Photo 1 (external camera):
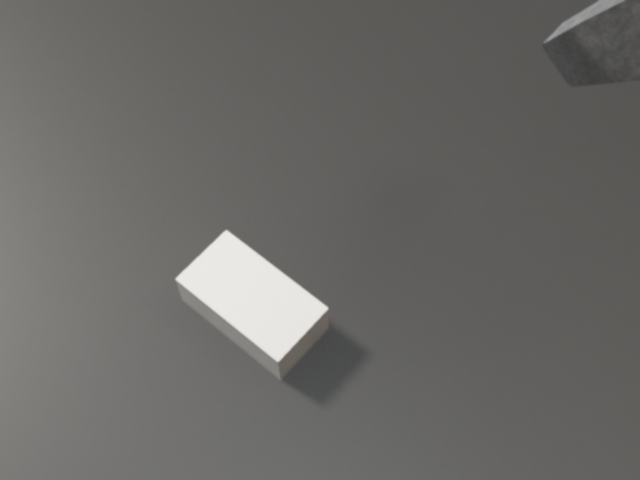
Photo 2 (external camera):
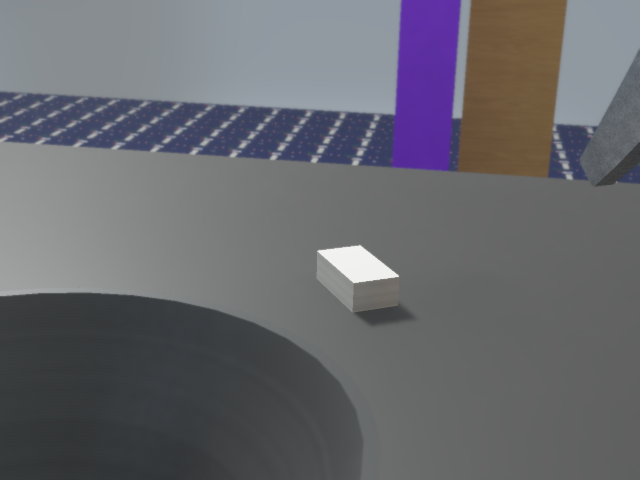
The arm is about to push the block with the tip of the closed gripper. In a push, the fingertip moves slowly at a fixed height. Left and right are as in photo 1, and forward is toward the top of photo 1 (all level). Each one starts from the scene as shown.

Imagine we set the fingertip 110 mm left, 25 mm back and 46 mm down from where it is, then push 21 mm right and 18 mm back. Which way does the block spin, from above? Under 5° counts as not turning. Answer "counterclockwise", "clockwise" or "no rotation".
no rotation

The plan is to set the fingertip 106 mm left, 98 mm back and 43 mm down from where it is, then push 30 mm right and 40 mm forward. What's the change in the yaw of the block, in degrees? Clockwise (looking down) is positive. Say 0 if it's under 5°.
-26

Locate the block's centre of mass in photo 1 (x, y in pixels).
(252, 303)

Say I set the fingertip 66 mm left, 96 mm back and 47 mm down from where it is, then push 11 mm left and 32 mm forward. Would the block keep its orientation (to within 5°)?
Yes

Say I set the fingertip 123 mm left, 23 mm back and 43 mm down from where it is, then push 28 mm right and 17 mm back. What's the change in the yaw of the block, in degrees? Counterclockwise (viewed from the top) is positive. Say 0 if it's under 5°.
0

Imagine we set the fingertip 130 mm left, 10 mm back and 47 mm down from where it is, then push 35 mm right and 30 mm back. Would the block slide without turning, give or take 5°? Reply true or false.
true

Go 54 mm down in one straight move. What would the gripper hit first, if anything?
The table

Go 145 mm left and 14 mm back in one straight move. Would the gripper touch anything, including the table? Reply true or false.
false

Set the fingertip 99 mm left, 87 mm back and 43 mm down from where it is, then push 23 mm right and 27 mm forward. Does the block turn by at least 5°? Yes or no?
Yes

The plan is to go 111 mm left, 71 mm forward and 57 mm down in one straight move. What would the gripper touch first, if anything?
The table
